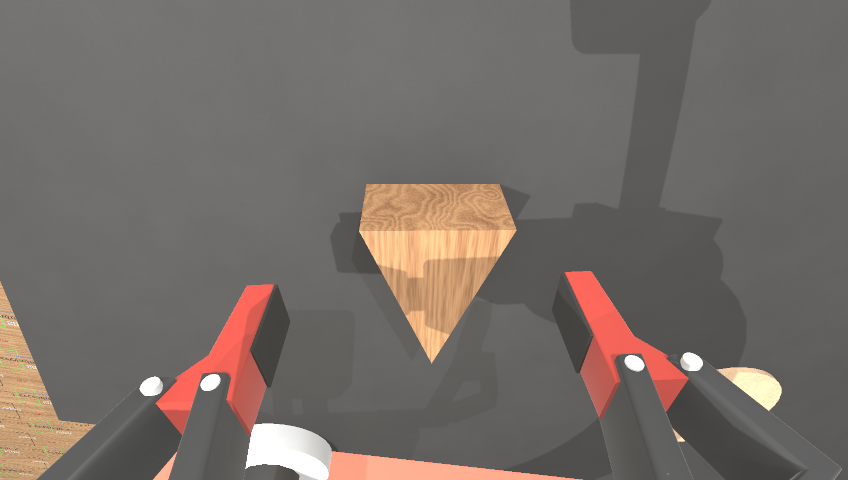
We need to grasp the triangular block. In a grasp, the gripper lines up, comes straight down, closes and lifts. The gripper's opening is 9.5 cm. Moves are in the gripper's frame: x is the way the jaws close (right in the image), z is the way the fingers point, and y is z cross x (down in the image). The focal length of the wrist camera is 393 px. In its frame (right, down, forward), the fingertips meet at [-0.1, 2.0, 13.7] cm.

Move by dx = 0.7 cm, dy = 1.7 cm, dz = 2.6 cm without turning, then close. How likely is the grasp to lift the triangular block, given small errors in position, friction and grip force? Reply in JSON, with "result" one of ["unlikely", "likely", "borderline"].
{"result": "borderline"}

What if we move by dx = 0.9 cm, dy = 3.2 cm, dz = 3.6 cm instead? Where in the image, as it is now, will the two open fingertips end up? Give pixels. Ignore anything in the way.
[337, 293] and [538, 284]

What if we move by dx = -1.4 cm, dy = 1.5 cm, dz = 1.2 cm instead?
[264, 309] and [505, 299]
